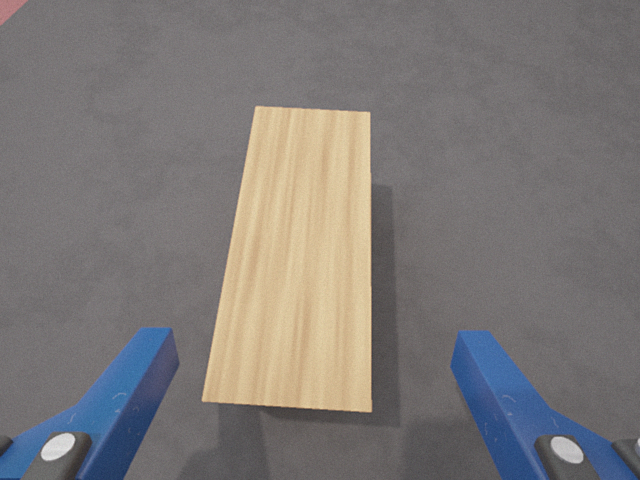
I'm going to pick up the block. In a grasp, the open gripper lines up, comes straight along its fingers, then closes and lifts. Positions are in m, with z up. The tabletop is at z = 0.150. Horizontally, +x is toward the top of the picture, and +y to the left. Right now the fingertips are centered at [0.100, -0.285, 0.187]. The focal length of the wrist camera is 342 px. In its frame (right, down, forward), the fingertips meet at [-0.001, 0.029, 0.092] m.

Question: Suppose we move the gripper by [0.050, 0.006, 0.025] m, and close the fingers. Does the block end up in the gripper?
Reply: No

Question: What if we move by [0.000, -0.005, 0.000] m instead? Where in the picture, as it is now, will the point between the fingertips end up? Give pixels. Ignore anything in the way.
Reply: [332, 348]

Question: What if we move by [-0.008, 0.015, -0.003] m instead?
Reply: [260, 382]
